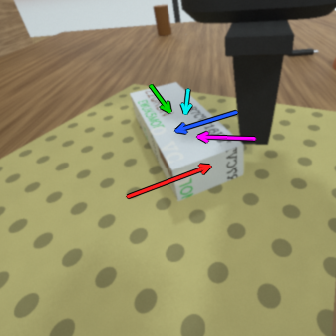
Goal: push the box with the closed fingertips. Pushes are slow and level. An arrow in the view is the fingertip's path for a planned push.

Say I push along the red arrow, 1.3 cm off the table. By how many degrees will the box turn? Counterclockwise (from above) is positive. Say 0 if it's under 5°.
25

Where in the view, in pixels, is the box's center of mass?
[177, 127]
